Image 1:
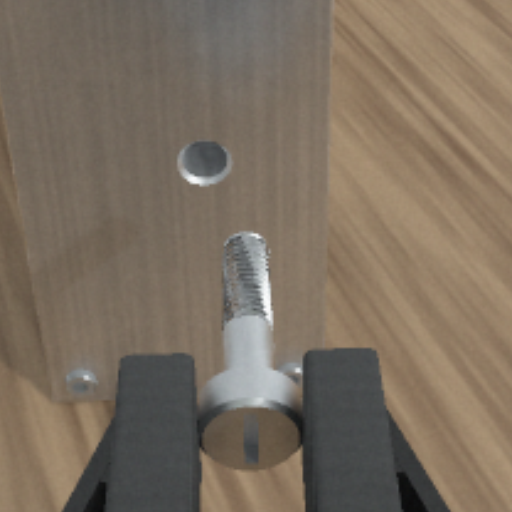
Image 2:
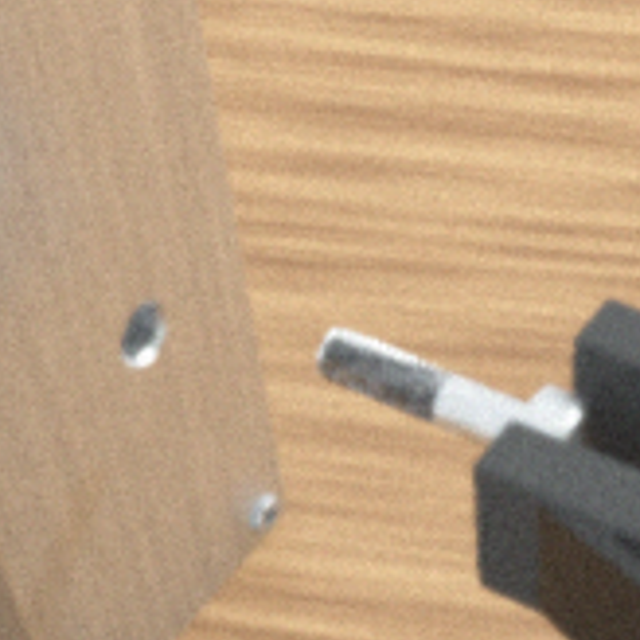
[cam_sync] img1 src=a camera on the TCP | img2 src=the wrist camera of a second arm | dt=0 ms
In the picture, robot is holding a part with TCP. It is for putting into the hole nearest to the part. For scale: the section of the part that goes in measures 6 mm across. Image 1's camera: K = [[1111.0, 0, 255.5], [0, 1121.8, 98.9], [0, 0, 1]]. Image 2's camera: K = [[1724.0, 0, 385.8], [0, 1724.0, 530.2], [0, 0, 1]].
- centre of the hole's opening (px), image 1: (204, 163)
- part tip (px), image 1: (245, 248)
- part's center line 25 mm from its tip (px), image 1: (250, 405)
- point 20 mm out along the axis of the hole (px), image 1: (202, 257)
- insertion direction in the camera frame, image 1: [-0.03, -0.56, 0.83]
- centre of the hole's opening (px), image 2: (144, 333)
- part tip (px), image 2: (331, 352)
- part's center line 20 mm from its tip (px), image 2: (492, 420)
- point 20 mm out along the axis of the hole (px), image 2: (291, 398)
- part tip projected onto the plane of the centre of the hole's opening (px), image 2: (171, 284)
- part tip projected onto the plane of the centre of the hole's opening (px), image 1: (243, 146)
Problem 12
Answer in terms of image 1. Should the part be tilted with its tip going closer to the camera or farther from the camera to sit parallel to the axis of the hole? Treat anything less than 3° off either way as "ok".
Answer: ok
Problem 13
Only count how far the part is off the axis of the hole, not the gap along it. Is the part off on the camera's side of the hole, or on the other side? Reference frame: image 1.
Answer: the camera's side
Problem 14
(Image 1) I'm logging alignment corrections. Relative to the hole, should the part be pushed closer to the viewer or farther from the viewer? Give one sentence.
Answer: It should be pushed farther from the viewer.
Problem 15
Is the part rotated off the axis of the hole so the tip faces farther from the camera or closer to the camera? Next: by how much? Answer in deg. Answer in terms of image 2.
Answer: 0°
